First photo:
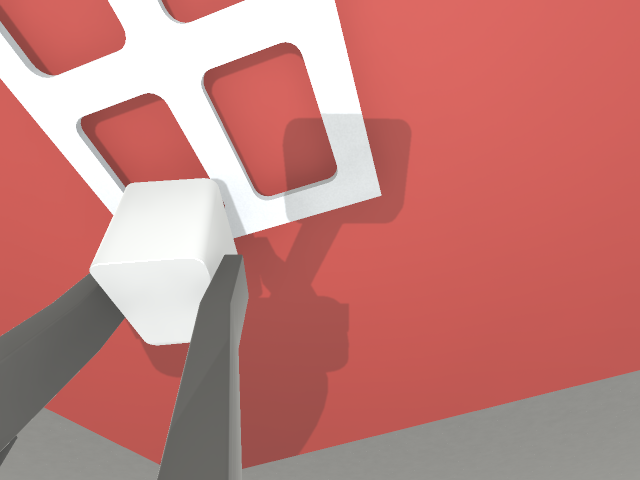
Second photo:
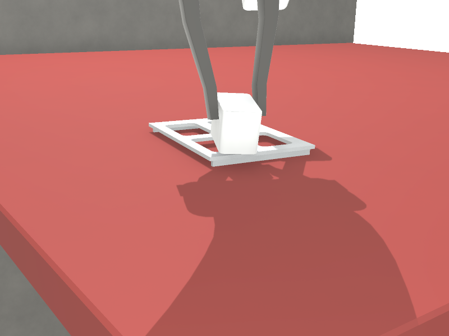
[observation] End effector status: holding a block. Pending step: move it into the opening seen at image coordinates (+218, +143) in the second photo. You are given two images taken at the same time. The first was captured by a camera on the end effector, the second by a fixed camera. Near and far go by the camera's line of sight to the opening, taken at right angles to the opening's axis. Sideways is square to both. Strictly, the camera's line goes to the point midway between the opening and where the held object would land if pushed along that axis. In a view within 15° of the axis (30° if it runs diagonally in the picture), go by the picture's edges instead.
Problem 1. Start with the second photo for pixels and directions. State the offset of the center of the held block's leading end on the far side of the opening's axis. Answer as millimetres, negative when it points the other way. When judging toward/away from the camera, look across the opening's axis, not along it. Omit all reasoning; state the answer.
-19.1

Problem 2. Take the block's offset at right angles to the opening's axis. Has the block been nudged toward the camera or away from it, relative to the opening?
Toward it

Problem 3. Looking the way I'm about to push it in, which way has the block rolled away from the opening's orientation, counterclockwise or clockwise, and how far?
Clockwise, 16°.

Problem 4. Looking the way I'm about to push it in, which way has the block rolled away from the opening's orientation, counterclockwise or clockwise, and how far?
Clockwise, 16°.

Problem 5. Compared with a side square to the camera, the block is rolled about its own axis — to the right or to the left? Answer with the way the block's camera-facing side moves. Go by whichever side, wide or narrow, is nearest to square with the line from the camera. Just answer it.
right

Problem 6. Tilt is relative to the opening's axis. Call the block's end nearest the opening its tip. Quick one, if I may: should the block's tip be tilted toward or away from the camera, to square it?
Toward

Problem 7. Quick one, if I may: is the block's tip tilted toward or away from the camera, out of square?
Away

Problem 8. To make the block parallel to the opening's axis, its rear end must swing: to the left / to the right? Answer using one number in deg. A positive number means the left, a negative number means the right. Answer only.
4

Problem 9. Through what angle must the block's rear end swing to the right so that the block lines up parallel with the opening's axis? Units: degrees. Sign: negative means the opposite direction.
-4

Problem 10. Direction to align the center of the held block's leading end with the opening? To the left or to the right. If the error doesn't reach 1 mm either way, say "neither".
left

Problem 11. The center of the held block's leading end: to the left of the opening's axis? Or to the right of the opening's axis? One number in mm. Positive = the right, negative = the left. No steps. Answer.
11.7
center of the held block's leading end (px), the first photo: [189, 228]
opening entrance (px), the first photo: [156, 171]
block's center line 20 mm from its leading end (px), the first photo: [179, 271]
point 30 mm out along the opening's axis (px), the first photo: [122, 219]
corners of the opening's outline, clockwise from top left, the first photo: [68, 121], [158, 88], [229, 212], [155, 234]
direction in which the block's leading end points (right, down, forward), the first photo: [-0.09, -0.73, 0.68]
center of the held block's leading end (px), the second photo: [232, 142]
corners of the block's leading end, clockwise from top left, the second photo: [209, 131], [244, 132], [257, 154], [219, 154]
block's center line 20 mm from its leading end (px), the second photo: [235, 119]
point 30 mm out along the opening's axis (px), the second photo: [219, 108]
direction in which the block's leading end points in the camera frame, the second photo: [-0.10, 0.90, 0.42]
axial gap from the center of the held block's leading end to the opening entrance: 5.9 mm
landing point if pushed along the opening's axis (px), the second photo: [232, 149]
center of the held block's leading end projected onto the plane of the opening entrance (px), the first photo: [192, 220]
